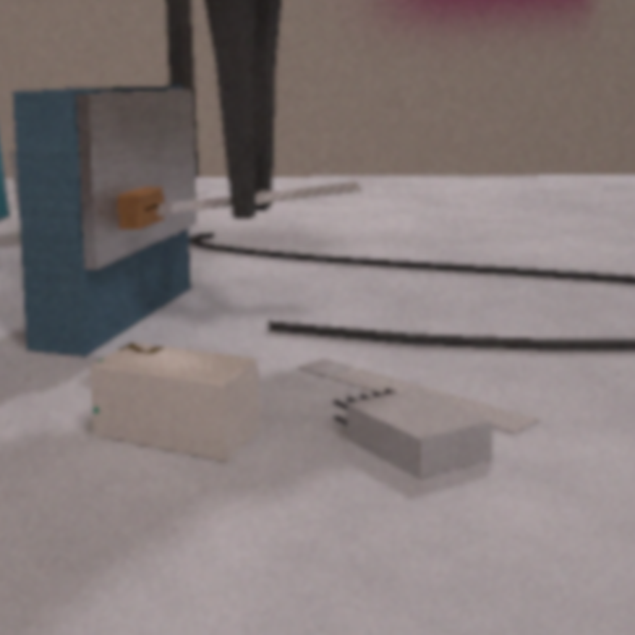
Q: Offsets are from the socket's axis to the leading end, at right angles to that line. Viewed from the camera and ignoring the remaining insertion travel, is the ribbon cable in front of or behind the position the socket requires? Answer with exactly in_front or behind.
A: in_front
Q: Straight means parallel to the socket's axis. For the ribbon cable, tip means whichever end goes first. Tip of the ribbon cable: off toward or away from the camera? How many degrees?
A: Toward, 16°
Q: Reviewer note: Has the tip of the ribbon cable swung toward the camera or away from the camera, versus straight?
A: The tip has swung 16° toward the camera.
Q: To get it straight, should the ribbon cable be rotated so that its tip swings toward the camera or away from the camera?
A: Away from the camera
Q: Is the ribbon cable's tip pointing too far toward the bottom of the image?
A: Yes
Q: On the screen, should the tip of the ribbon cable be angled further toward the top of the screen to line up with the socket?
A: Yes
